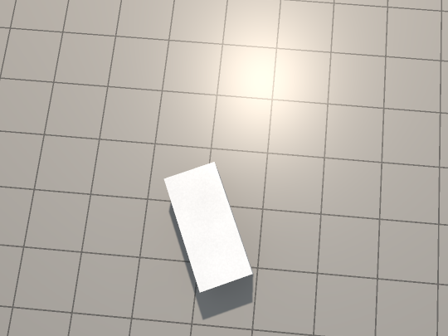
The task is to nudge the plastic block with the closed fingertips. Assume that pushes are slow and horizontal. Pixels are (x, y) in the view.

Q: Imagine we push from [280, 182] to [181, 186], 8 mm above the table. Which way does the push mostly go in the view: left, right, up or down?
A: left

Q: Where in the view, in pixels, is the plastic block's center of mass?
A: [210, 227]

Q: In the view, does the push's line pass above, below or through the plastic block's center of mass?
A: Above it

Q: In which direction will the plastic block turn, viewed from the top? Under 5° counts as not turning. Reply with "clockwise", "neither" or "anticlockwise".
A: anticlockwise
